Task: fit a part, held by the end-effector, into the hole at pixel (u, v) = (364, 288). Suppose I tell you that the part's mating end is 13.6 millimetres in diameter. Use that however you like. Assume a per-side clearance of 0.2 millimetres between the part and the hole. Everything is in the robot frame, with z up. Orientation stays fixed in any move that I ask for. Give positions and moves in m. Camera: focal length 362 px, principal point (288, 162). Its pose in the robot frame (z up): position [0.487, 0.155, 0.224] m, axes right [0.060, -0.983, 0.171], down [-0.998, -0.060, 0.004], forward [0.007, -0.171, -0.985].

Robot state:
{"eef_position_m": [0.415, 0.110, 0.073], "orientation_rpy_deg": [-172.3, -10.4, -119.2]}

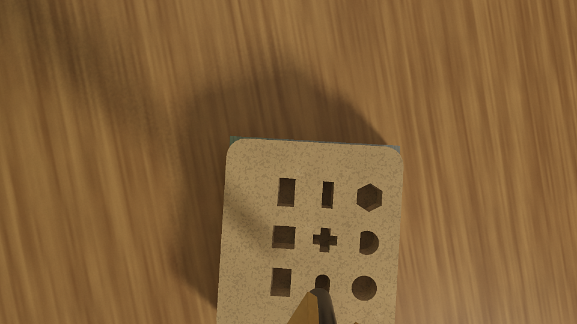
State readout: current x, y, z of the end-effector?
[0.415, 0.110, 0.073]
